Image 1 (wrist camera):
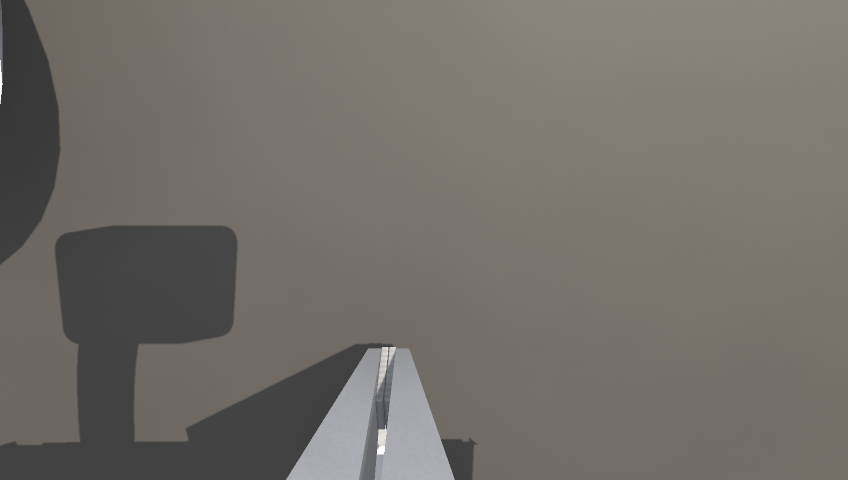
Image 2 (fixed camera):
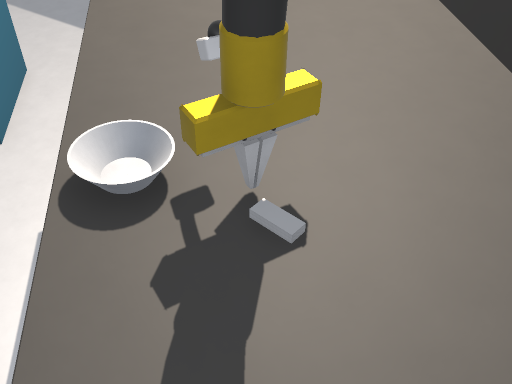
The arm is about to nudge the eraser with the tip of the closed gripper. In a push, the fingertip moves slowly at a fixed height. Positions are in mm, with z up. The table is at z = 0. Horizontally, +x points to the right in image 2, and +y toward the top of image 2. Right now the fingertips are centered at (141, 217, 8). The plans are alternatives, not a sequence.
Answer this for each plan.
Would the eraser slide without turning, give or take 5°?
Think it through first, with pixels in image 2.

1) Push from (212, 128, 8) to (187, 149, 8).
Center of mass: (277, 220)
Path: (322, 246) to (296, 230)
The line of the push goes through the center of mass.
That leaves almost no lever to turn it.
Answer: Yes.

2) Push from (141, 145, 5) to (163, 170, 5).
Center of mass: (277, 220)
Path: (251, 235) to (272, 217)
Looking along the push, its line passes 6 mm left of the center of mass.
Pushing on the left turns it clockwise.
Answer: No.

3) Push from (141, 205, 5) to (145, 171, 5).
Center of mass: (277, 220)
Path: (251, 195) to (255, 216)
Looking along the push, its line passes 21 mm right of the center of mass.
Pushing on the right turns it counterclockwise.
Answer: No.

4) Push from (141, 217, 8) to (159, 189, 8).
Center of mass: (277, 220)
Path: (252, 185) to (268, 203)
Looking along the push, its line passes 4 mm left of the center of mass.
That leaves almost no lever to turn it.
Answer: Yes.
